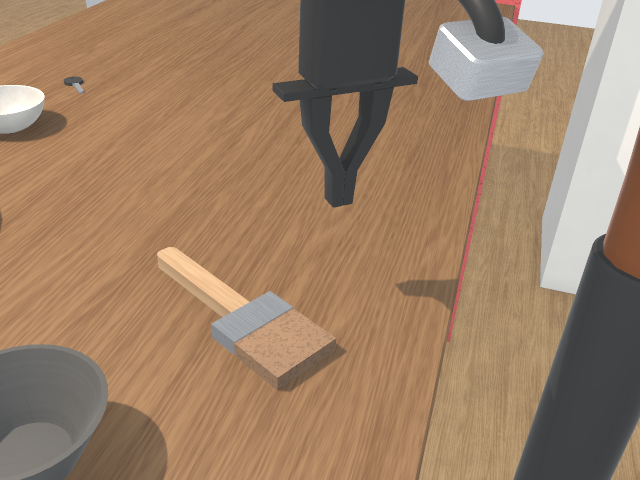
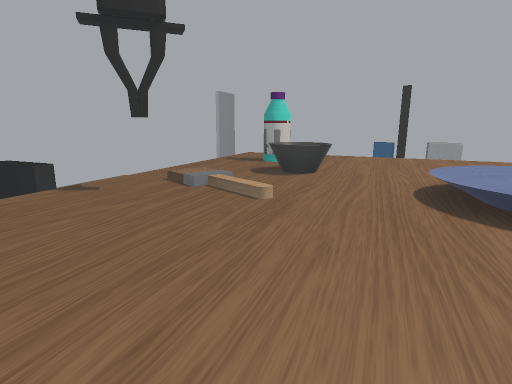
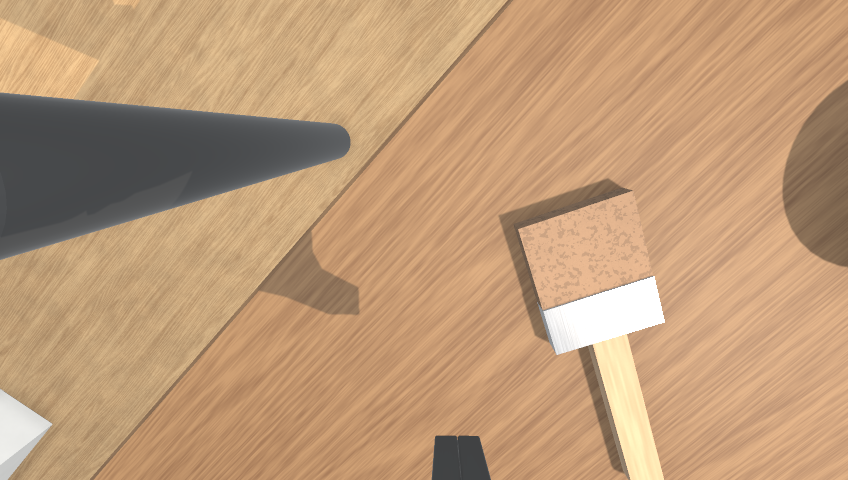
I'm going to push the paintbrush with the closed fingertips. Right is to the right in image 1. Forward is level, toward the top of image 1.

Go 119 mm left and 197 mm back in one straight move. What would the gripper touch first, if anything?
Nothing
